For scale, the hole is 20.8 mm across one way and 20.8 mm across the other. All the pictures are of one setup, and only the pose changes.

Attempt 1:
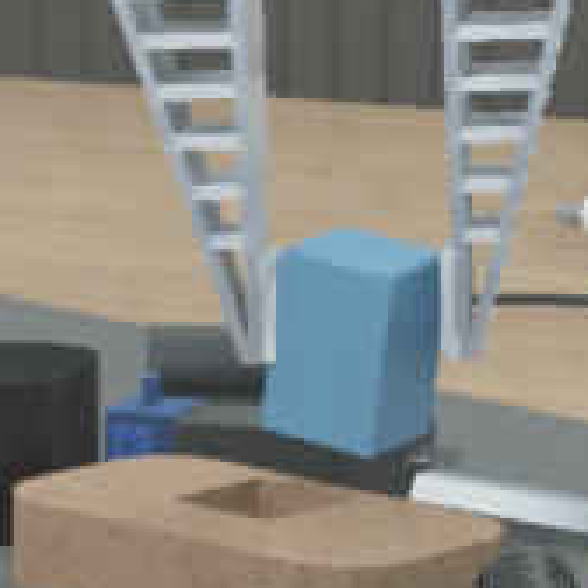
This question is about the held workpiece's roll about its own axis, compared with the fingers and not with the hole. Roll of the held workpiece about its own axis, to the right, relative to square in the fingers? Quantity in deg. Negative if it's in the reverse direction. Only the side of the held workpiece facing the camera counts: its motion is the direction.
-25

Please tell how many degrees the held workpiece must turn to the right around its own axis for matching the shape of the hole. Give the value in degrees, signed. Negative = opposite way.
-12

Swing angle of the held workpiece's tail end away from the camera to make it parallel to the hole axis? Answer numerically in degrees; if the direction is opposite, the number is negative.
5
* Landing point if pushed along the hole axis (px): [344, 485]

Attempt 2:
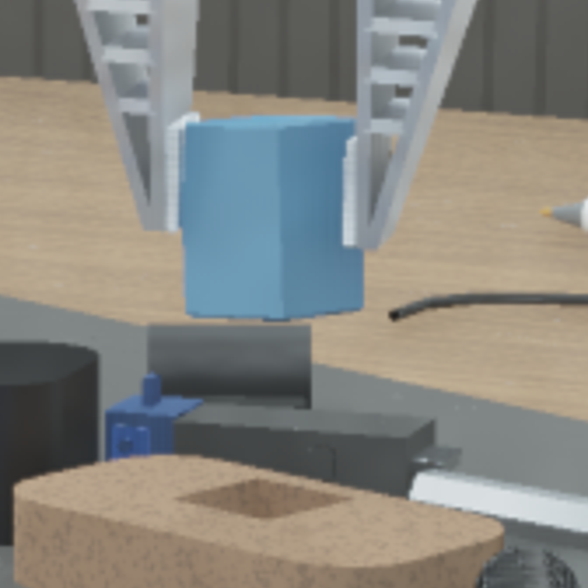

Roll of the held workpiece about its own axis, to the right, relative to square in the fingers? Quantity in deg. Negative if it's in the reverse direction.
-27

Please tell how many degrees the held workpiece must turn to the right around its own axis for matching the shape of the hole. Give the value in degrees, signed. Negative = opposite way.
-2

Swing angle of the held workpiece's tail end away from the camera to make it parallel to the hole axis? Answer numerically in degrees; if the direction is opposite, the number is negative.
-5
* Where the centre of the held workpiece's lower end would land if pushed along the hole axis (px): [273, 496]

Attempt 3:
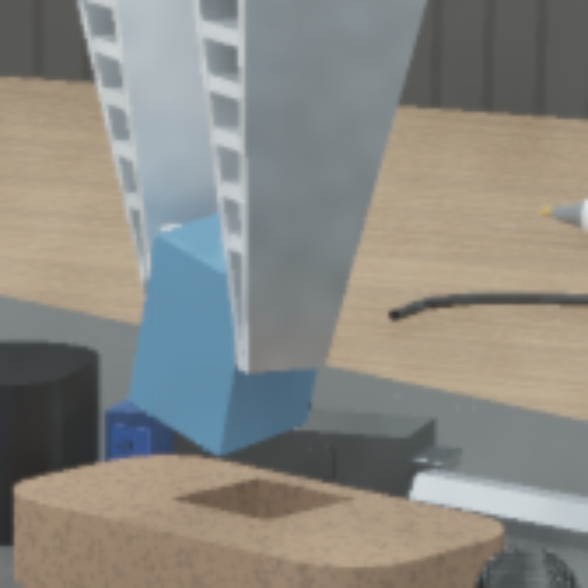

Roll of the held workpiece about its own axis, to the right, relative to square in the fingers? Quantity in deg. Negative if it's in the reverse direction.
25

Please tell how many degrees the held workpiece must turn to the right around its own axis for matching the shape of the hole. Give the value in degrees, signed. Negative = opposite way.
0

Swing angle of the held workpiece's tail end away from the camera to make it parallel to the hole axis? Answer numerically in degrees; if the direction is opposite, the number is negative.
17
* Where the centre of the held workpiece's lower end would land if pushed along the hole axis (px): [216, 502]

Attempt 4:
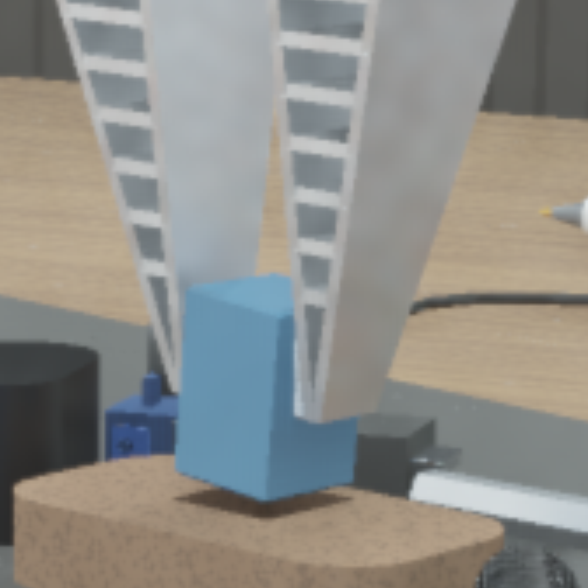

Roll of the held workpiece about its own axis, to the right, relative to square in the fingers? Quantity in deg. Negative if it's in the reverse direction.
0

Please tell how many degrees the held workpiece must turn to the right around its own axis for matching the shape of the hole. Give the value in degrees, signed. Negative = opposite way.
2

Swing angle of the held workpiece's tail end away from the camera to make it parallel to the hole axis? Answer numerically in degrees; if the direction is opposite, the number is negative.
3
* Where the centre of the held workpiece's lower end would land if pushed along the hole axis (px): [263, 498]
